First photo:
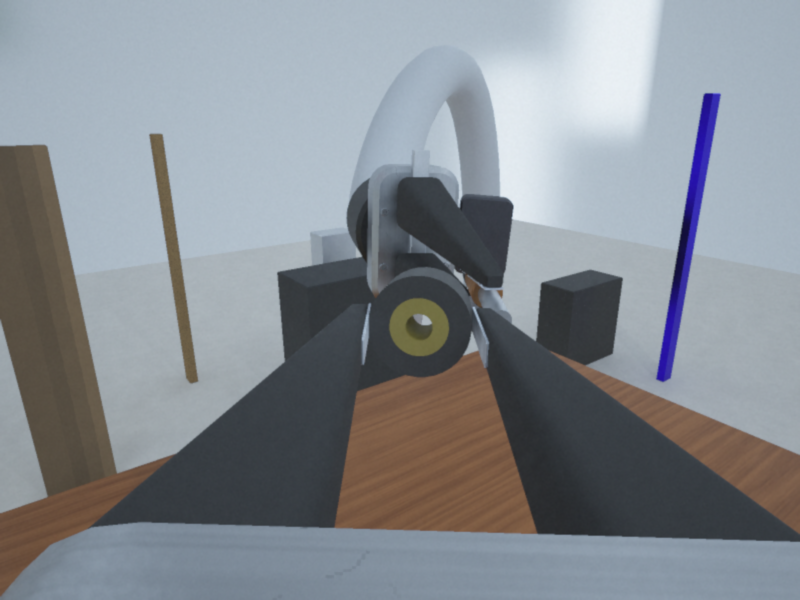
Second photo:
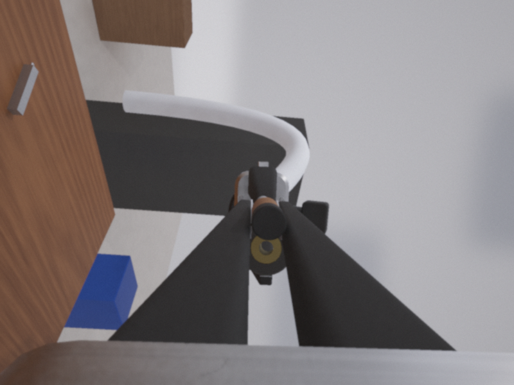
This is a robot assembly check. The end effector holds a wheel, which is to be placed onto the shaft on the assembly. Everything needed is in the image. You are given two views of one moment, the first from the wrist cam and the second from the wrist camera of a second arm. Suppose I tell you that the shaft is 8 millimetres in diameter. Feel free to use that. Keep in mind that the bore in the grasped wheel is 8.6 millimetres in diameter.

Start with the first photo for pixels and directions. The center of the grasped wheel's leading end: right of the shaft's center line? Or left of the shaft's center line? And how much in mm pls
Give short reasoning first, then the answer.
Leading end at (425, 313), shaft at (500, 320)
Gap along the axis ≈ 3.6 mm
Pushed straight on, it lands at (424, 309)
Its miss has a component of 69.3 px left
Scale that way ≈ 2.81 px/mm
Offset = 69.3 / 2.81 = 24.7 mm
So: 24.7 mm left

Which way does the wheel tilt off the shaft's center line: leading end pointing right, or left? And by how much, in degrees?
5° right

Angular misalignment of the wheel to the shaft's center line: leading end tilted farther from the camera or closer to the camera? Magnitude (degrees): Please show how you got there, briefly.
Leading end at (425, 313)
20 mm back along its center line: (419, 327)
If it were straight, that would be at (427, 334)
The difference has a component of 8.9 px closer to the camera
At about 2.98 px/mm, that's 8.9 / 2.98 = 3.0 mm
Its rear end leans asin(3.0 / 20) = 9° that way, so its leading end points farther from the camera
So: 9° farther

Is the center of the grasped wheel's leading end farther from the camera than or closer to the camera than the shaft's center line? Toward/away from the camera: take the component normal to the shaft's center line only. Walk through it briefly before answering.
Leading end at (425, 313), shaft at (500, 320)
Gap along the axis ≈ 3.6 mm
Pushed straight on, it lands at (424, 309)
Its miss has a component of 33.1 px closer to the camera
Scale that way ≈ 2.63 px/mm
Offset = 33.1 / 2.63 = 12.6 mm
So: closer
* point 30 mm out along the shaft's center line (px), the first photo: (518, 354)
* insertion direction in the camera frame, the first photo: [0.01, -0.30, 0.95]
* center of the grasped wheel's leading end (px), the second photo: (266, 248)
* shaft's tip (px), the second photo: (262, 202)
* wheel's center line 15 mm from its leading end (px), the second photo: (267, 245)
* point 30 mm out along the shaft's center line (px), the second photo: (261, 197)
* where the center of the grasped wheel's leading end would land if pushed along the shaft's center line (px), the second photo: (266, 249)

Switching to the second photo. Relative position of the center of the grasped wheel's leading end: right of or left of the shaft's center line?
right

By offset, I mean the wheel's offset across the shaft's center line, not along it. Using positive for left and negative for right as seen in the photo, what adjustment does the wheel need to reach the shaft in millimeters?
+2.0 mm
